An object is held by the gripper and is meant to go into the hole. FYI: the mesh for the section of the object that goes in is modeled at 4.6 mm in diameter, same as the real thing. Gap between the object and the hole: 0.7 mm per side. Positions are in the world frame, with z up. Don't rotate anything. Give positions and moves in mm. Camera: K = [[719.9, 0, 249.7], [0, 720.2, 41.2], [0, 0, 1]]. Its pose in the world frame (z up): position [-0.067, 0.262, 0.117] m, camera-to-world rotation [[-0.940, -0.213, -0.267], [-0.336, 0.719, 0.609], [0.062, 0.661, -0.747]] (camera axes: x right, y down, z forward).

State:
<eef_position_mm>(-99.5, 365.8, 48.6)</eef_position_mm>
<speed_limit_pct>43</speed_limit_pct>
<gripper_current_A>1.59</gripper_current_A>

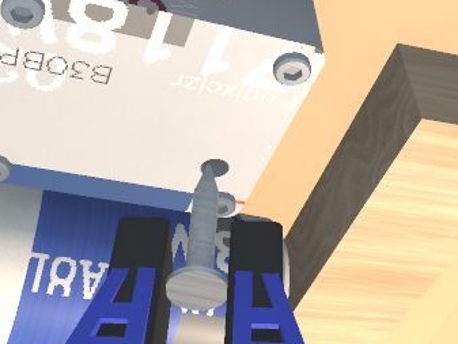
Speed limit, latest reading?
43%
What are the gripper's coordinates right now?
(-99.5, 365.8, 48.6)
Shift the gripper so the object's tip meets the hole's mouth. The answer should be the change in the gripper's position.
(-3.8, 7.9, -6.3)
